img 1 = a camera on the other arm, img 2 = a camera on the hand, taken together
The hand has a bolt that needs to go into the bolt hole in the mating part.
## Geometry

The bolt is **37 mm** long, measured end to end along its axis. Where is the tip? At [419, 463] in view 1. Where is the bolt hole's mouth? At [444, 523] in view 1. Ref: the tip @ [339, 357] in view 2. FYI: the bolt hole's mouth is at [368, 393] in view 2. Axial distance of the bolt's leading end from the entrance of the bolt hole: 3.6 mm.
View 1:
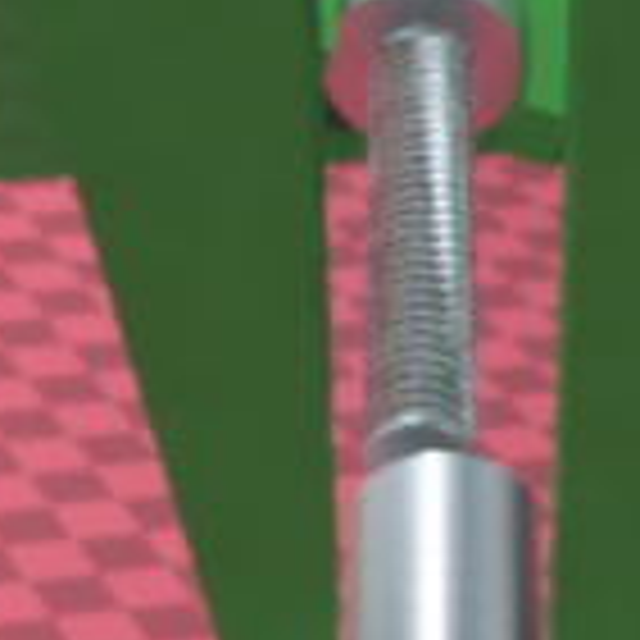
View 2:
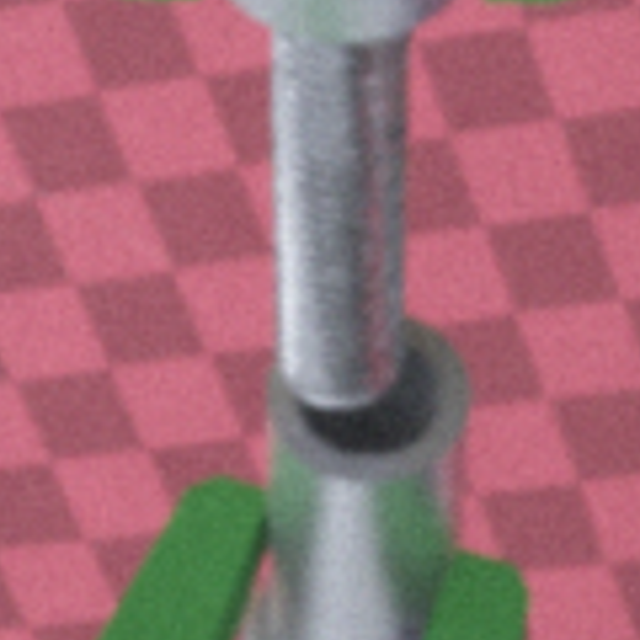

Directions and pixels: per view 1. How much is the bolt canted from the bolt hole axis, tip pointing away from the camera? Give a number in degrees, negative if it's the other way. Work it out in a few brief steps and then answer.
Tip at [419, 463]
30 mm back along its center line: [422, 93]
If it were straight, that would be at [422, 93]
The difference has a component of 0.0 px closer to the camera
At about 14.35 px/mm, that's 0.0 / 14.35 = 0.0 mm
Its back end leans asin(0.0 / 30) = 0° that way
Answer: 0
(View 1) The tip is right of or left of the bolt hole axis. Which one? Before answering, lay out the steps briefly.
Tip at [419, 463], bolt hole at [444, 523]
Gap along the axis ≈ 3.6 mm
Pushed straight in, it lands at [418, 514]
Its miss has a component of 25.5 px left
Scale that way ≈ 19.93 px/mm
Offset = 25.5 / 19.93 = 1.3 mm
Answer: left
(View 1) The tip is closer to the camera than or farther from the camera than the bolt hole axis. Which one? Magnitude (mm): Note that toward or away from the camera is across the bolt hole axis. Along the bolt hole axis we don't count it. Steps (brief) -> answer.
View 1: tip at [419, 463], bolt hole at [444, 523]
View 2: tip at [339, 357], bolt hole at [368, 393]
Let g be the gap along the axis, d the offset away from view 1's camera, and s the offset to the right in view 1
s ≈ -1.3 mm
In view 1 it looks 3.0 mm out along the axis: 0.7 g - 0.71 d = 3.0
In view 2 it looks 1.7 mm out along the axis: 0.52 g + 0.82 d - 0.26 s = 1.7
Solving: g = 3.6 mm, d = -0.6 mm
Answer: closer, 0.6 mm
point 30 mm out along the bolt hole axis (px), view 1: [444, 142]
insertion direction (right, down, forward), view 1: [0.01, 0.76, -0.65]
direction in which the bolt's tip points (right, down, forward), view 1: [0.01, 0.76, -0.65]
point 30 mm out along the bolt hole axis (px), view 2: [376, 13]
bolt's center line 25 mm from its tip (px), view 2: [341, 37]
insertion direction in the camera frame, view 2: [-0.01, 0.59, 0.81]
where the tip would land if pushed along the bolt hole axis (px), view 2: [338, 397]
